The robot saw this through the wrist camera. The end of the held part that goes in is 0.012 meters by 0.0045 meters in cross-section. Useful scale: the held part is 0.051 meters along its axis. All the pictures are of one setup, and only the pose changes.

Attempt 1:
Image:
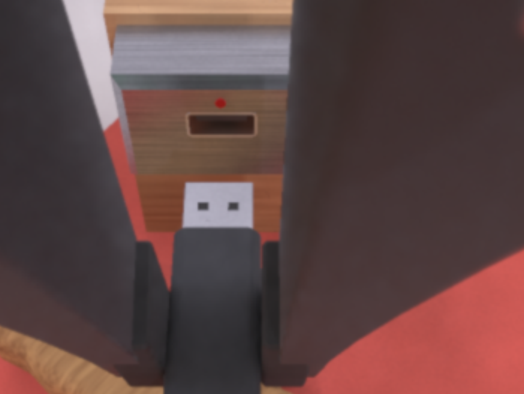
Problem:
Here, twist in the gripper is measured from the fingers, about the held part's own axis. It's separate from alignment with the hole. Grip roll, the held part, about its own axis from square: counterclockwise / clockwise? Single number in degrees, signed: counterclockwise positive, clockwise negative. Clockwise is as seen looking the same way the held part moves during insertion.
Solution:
0

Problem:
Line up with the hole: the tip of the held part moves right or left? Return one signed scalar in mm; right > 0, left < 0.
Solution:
0.0

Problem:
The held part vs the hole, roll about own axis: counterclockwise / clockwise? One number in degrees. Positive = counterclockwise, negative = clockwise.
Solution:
0

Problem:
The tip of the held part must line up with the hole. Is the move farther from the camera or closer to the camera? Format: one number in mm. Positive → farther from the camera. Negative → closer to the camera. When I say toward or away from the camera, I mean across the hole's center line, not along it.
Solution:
0.0
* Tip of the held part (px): [219, 190]
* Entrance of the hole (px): [221, 124]
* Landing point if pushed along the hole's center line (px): [221, 124]

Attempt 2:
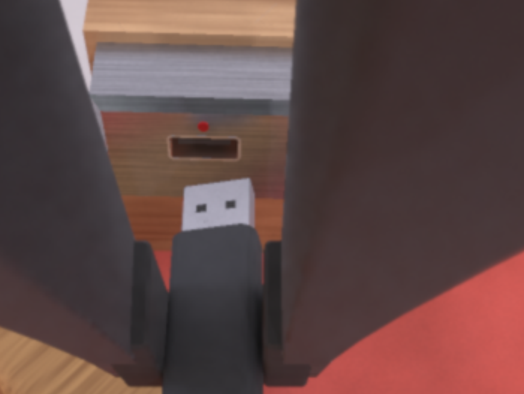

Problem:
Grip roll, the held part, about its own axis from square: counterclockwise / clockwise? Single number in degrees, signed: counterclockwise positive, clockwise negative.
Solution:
11

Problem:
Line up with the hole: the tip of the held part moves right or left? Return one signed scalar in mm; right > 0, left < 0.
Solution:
-3.1

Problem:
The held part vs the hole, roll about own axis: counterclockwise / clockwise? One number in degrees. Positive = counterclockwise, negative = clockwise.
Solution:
13

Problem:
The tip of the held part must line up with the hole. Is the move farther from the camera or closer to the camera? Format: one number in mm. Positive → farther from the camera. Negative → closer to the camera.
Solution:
-0.9
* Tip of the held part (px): [219, 190]
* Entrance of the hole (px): [204, 148]
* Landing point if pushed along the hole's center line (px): [220, 152]

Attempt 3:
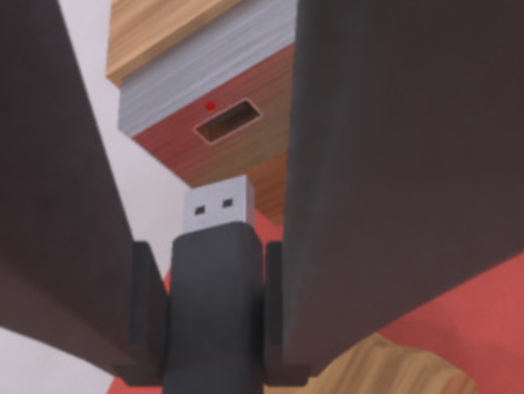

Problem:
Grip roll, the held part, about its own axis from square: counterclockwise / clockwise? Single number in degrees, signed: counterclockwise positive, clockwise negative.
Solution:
21

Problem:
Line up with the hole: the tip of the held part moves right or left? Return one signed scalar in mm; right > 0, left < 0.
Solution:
1.7

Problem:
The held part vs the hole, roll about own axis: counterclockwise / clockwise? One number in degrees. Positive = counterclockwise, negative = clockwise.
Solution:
-14

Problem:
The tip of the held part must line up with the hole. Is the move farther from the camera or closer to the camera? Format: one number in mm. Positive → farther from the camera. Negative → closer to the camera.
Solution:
2.2
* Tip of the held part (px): [219, 190]
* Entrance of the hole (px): [227, 122]
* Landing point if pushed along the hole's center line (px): [218, 113]

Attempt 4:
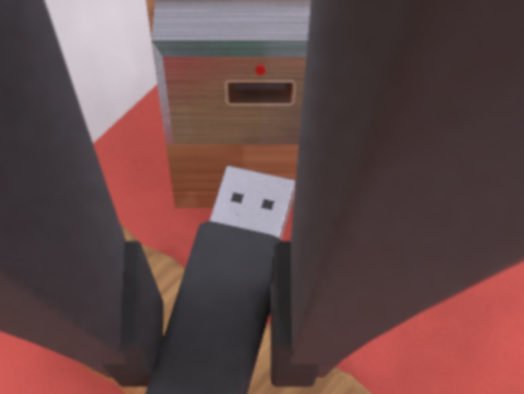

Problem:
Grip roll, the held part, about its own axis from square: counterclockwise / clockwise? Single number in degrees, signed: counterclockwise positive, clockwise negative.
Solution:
2

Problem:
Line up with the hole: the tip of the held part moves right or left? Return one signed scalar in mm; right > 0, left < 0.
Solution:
-0.2

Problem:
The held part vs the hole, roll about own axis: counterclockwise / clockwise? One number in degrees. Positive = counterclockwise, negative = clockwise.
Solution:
0

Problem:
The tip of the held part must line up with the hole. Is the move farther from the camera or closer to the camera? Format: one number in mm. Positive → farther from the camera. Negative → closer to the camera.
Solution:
3.1
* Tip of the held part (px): [261, 179]
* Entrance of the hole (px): [260, 92]
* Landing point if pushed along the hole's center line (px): [261, 79]

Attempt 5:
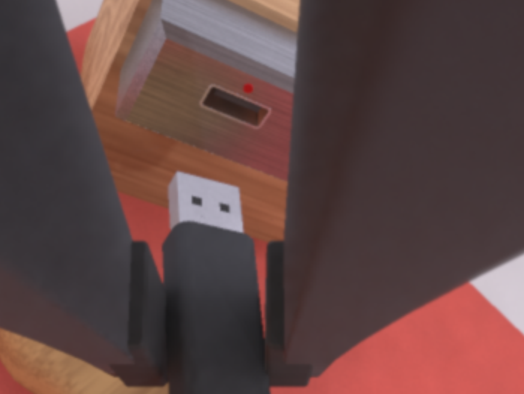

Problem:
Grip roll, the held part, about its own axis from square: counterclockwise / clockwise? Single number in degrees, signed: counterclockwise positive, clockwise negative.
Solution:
-27

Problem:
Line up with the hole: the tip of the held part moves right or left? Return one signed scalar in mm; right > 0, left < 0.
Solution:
5.5

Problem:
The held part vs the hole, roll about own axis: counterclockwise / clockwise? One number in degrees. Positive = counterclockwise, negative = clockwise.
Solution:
1

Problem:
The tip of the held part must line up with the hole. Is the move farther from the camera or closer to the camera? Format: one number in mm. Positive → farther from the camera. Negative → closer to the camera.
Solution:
2.4
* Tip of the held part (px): [203, 186]
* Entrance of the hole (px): [235, 107]
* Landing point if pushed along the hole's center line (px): [207, 95]

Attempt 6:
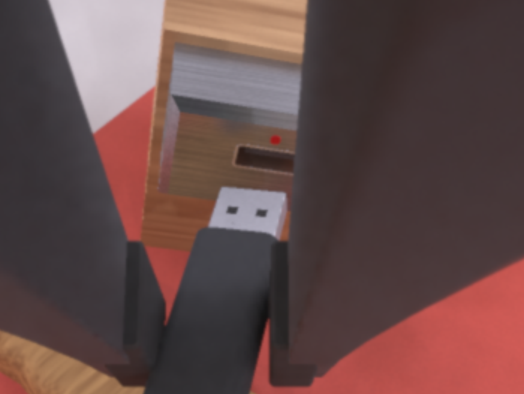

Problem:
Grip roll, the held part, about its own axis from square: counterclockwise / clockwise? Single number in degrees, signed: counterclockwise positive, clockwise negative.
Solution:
4

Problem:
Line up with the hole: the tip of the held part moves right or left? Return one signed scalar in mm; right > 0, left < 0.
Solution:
2.8

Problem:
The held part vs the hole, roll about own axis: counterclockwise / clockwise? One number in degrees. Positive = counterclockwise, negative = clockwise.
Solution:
16

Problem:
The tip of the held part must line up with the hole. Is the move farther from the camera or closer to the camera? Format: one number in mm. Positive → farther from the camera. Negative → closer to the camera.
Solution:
0.9
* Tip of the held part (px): [254, 198]
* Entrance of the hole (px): [269, 160]
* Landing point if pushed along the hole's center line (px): [254, 156]

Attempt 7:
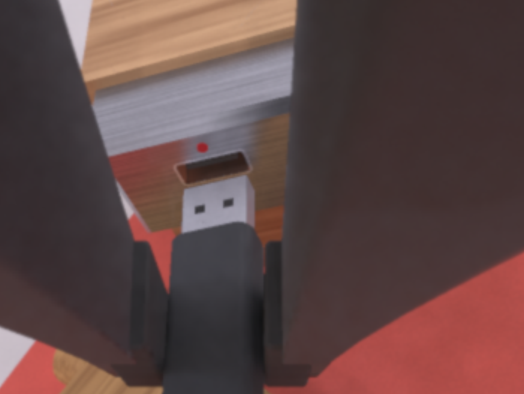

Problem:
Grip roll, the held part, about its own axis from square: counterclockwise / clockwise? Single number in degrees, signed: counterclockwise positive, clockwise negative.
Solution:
18

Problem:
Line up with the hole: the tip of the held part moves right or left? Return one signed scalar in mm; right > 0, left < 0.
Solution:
-1.2

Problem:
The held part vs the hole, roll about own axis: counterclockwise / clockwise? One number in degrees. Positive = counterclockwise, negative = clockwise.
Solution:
1

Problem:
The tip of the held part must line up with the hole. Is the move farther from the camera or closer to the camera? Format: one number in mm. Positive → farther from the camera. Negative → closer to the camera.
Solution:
-2.4
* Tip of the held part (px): [219, 189]
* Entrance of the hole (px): [213, 168]
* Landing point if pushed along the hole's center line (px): [219, 178]

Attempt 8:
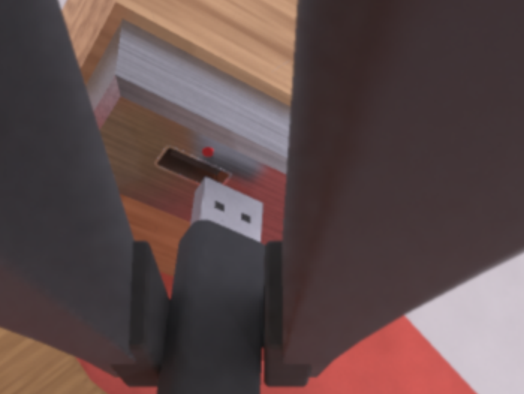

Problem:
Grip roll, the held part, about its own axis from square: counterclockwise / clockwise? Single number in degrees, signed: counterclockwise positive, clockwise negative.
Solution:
-30

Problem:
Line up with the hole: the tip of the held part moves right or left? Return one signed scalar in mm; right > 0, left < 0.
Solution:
-6.7

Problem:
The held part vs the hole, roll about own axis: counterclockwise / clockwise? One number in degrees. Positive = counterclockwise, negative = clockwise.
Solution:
3

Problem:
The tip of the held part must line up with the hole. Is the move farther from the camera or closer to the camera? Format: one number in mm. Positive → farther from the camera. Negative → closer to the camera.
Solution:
-2.9
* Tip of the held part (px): [229, 197]
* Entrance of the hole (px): [193, 169]
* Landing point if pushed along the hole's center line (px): [229, 182]
